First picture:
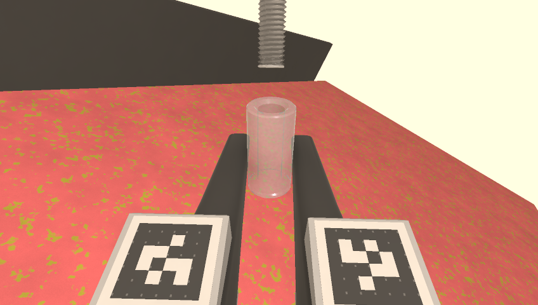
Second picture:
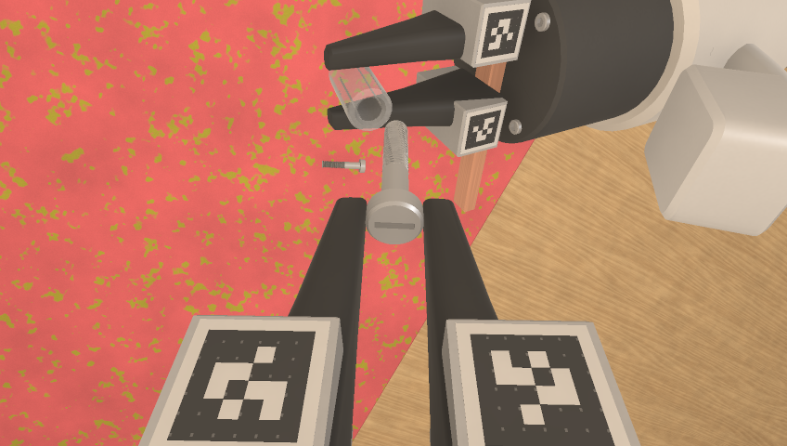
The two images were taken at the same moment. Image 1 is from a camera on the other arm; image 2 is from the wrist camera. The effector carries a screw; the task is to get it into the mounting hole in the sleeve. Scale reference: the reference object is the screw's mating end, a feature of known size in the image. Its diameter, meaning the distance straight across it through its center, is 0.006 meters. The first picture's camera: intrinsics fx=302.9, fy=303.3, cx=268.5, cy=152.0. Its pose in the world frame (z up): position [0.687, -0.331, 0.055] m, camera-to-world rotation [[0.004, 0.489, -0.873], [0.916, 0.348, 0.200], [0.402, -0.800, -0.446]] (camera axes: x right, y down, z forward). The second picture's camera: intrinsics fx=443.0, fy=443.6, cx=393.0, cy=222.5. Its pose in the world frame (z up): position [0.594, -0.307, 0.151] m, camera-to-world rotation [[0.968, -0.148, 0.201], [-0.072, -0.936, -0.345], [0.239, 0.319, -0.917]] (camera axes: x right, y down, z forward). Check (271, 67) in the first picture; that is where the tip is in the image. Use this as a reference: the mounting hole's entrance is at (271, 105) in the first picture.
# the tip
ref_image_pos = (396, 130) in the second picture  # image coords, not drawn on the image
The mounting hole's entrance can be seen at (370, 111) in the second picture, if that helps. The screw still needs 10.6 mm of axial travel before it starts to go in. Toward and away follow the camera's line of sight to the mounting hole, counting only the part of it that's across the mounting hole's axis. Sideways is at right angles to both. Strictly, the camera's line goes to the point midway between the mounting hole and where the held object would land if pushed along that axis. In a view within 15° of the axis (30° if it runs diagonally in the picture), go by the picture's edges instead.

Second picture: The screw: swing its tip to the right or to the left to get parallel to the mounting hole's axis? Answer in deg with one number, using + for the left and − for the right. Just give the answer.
16
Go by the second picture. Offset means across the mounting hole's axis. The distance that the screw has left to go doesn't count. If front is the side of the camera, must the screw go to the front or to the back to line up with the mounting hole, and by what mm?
To the front, 2.0 mm.
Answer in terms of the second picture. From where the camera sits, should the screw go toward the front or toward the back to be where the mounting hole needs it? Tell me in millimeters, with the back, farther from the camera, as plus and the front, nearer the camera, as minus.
-2.0 mm
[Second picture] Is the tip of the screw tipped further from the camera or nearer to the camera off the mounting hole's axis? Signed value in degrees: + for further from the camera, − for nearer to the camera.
9
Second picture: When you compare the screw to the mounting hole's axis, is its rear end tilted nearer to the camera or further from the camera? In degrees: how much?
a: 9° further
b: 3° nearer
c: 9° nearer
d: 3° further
c
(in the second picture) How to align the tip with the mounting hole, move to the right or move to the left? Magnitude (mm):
3.1 mm left
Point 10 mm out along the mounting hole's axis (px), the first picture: (272, 65)
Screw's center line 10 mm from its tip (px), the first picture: (272, 18)
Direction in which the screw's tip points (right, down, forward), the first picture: [-0.02, 0.97, 0.24]
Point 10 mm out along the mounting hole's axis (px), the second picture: (381, 129)
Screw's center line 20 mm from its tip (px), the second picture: (395, 176)
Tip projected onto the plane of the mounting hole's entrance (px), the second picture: (383, 110)
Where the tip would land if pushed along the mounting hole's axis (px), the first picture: (270, 112)
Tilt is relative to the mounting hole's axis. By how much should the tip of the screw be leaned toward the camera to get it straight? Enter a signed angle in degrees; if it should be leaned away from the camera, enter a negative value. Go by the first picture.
-19°
